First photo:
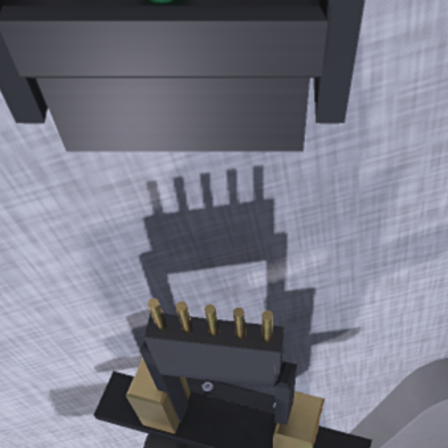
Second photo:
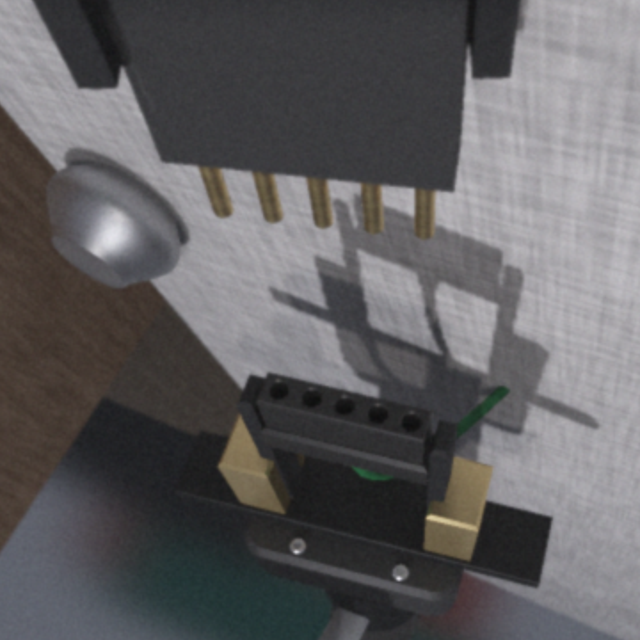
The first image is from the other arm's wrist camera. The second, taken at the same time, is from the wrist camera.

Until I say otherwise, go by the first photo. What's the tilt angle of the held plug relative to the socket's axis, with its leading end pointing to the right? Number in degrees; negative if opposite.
-1

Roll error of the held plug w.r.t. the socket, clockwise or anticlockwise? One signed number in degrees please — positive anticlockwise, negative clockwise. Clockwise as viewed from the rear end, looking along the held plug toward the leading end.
7

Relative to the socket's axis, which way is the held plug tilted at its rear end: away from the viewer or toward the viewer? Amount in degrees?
away, 1 degree

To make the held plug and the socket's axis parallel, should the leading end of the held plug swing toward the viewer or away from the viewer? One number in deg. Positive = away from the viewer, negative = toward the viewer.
1

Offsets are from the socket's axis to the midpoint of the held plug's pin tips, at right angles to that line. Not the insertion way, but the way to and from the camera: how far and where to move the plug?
2 mm closer to the camera

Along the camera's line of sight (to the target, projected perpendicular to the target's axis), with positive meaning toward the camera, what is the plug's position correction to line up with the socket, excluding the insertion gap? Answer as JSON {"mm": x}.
{"mm": 2}

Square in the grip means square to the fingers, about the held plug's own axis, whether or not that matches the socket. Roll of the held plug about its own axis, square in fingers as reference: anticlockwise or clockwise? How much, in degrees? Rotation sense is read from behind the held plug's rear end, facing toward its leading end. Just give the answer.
clockwise, 9 degrees

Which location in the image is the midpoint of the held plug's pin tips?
[209, 309]

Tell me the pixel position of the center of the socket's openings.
[186, 135]

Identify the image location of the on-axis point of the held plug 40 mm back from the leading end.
[221, 369]

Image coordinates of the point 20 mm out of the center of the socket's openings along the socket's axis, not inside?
[198, 215]

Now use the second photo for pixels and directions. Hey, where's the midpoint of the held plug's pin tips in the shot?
[323, 221]

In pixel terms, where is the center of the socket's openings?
[344, 405]

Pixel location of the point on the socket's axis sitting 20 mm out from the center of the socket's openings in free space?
[336, 361]

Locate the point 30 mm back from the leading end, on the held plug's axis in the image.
[295, 43]

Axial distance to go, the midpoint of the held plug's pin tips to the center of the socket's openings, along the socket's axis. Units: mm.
60 mm

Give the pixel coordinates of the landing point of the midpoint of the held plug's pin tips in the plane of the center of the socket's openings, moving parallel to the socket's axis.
[352, 398]

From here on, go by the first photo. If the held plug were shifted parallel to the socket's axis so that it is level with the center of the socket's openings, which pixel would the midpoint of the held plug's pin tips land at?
[180, 125]
